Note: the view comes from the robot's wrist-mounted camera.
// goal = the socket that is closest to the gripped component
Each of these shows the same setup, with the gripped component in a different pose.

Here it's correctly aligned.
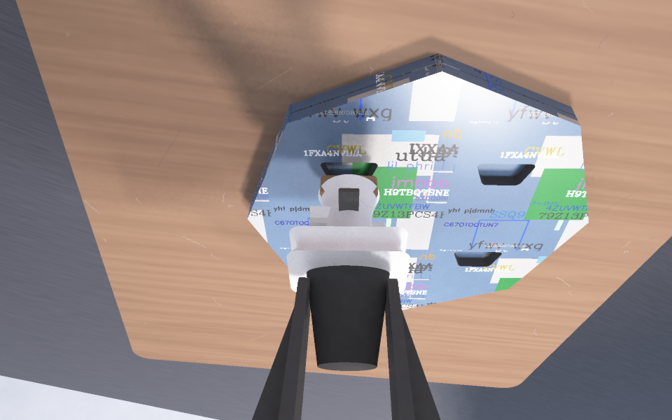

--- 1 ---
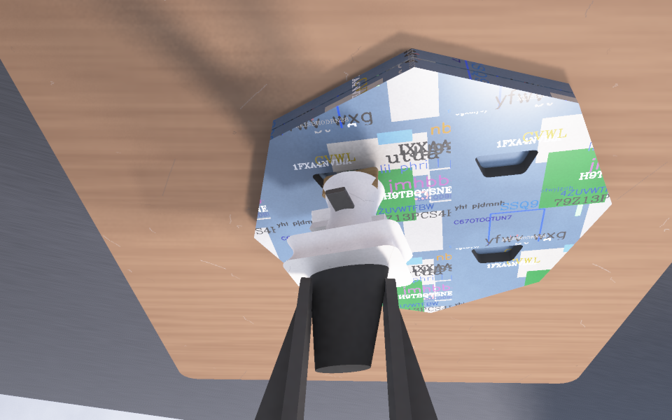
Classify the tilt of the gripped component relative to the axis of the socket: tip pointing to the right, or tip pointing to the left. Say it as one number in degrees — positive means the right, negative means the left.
+3
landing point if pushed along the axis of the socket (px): [354, 179]

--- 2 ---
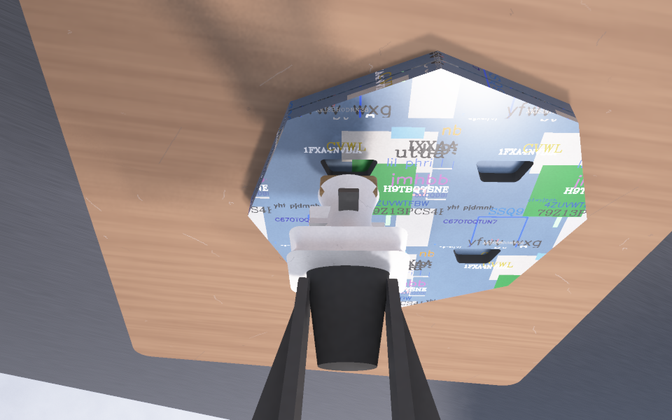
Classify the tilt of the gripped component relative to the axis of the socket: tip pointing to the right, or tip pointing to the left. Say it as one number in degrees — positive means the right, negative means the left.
0
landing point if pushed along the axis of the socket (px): [348, 170]
